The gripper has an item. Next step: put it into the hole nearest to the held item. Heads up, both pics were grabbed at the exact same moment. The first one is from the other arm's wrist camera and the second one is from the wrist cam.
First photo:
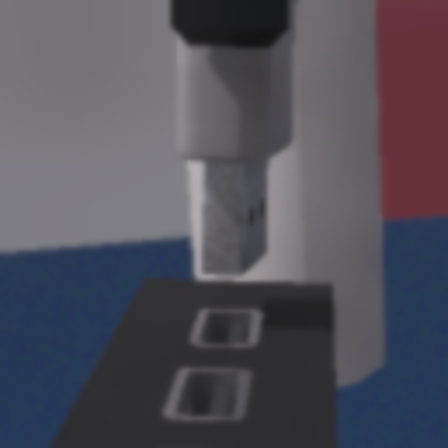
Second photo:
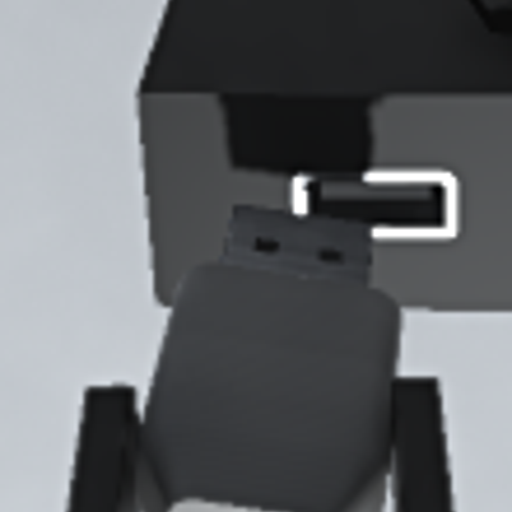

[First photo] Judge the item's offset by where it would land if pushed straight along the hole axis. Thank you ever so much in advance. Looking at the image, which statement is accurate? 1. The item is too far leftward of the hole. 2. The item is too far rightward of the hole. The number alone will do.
2

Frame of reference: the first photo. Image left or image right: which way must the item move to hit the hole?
Image left

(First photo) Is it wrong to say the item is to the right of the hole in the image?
No

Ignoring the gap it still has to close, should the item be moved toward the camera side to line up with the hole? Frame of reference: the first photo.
Yes
